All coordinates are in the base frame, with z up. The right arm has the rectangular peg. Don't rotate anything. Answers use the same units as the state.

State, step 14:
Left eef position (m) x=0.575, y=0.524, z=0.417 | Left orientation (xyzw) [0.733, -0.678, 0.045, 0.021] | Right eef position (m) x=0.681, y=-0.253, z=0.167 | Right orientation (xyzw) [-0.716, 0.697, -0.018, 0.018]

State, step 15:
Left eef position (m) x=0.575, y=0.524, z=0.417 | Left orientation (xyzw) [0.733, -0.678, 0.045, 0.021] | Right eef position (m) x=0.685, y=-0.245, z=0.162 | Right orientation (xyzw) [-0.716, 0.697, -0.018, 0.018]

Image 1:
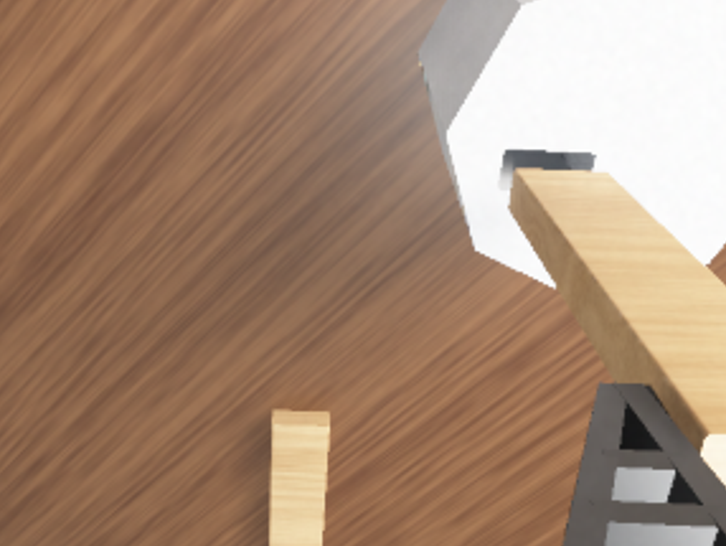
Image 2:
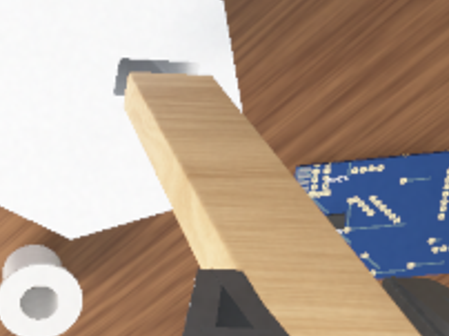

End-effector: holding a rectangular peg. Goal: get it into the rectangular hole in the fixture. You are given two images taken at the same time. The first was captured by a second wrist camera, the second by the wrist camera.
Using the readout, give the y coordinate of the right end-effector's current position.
-0.245 m
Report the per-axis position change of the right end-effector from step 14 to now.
x=0.004, y=0.008, z=-0.005
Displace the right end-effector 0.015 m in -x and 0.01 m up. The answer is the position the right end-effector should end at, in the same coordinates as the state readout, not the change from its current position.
x=0.670, y=-0.245, z=0.172
